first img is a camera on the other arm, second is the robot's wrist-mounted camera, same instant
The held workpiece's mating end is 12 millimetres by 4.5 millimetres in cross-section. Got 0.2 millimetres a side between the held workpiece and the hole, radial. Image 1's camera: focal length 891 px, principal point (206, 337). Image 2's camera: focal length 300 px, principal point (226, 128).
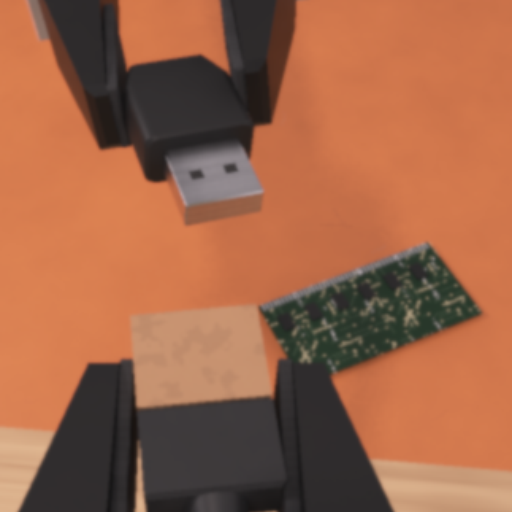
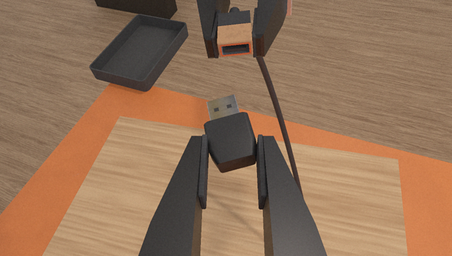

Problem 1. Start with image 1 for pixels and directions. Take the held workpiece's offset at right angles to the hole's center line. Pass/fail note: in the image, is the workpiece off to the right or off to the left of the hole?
Off to the right
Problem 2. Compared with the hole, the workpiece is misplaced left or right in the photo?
Right
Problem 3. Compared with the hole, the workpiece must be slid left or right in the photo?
Left
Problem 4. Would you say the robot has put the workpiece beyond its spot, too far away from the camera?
Yes
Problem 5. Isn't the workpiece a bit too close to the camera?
No
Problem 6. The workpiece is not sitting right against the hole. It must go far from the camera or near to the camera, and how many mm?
Near to the camera, by 7.1 mm.
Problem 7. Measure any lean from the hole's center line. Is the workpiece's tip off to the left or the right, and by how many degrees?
The right, 11°
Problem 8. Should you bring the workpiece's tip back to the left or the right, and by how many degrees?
The left, 11°
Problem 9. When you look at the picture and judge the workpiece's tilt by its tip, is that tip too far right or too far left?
The tip is too far right.
